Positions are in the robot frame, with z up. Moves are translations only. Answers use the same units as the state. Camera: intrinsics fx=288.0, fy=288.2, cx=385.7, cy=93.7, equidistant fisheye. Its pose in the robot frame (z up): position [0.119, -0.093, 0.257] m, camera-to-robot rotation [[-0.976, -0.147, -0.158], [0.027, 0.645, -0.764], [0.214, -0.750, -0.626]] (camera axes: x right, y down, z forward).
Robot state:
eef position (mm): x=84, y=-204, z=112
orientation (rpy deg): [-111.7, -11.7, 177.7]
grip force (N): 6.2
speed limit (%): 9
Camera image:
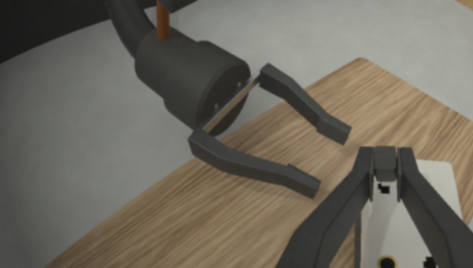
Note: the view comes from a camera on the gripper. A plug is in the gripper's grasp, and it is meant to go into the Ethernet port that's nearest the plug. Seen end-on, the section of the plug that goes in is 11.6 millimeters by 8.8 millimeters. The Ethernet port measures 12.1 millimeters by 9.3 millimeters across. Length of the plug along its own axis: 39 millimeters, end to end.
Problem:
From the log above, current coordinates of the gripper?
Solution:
x=84, y=-204, z=112
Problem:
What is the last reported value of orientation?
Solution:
[-111.7, -11.7, 177.7]
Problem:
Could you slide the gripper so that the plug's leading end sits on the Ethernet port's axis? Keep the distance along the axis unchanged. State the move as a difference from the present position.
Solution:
x=-2, y=0, z=0
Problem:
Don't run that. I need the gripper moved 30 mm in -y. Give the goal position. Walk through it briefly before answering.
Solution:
Now at x=84, y=-204, z=112
Move by x=0, y=-30, z=0
x: 84 + 0 = 84
y: -204 - 30 = -234
z: 112 + 0 = 112
So: x=84, y=-234, z=112
